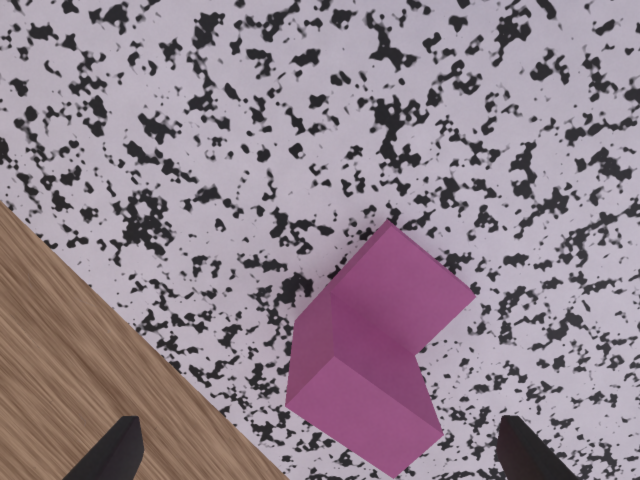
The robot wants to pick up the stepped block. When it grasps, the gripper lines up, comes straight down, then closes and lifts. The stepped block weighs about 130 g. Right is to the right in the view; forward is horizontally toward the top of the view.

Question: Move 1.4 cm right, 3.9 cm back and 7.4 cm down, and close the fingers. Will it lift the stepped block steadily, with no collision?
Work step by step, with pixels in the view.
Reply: Open fingertips: (252, 379) and (452, 379)
Their height above the table: 4.3 cm
Way in: clear.
The fingers overlap it by 2.3 cm from their tips.
Width at the pads: 5.7 cm
Once gripped, the pads press on it head-on.
Weight: about 130 g
Center of mass: (367, 351), 0.9 cm horizontally from the middle of where it's gripped
The pads can hold that.
Answer: Yes

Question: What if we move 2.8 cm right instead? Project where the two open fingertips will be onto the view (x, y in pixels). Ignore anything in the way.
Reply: (253, 433) and (610, 433)

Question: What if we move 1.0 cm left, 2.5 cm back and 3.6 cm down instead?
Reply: (163, 414) and (418, 414)
